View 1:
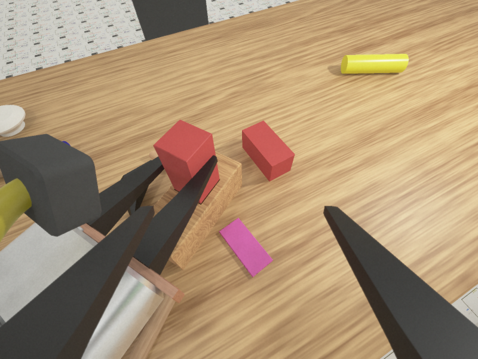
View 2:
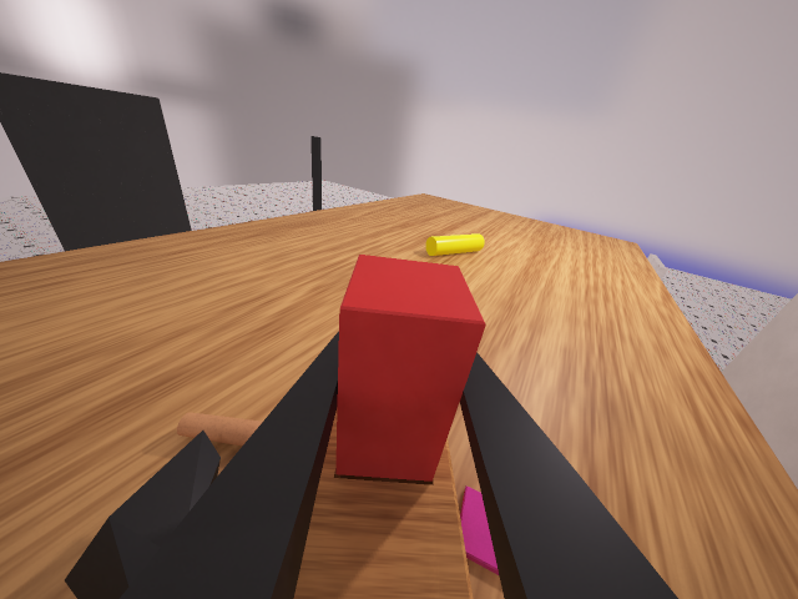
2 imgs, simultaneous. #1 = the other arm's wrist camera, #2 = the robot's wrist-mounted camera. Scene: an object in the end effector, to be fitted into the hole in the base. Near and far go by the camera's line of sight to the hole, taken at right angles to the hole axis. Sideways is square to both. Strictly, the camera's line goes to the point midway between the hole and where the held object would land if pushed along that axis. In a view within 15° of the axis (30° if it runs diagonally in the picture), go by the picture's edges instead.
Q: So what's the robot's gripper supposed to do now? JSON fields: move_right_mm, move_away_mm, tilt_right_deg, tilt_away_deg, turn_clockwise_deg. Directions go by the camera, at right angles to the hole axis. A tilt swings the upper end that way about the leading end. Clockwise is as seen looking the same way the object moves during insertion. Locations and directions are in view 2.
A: {"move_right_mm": 0.0, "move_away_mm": -0.2, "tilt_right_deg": 0, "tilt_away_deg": 0, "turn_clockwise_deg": 0}
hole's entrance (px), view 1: (197, 184)
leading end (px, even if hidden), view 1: (197, 184)
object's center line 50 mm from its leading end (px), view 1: (187, 153)
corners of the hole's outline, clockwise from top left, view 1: (194, 165), (220, 179), (200, 204), (173, 189)
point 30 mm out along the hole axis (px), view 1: (191, 167)
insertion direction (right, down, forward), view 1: [0.02, 0.54, 0.84]
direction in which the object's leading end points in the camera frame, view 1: [0.02, 0.55, 0.84]
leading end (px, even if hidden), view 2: (386, 434)
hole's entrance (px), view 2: (386, 435)
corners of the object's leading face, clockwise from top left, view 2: (351, 397), (423, 404), (430, 480), (337, 473)
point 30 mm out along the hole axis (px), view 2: (395, 381)
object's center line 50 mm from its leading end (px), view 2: (403, 333)
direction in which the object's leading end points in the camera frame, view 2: [-0.13, 0.86, 0.49]
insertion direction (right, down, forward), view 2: [-0.13, 0.86, 0.50]
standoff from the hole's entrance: 0 mm
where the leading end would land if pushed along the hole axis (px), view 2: (386, 434)
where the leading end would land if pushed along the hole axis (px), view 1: (197, 184)
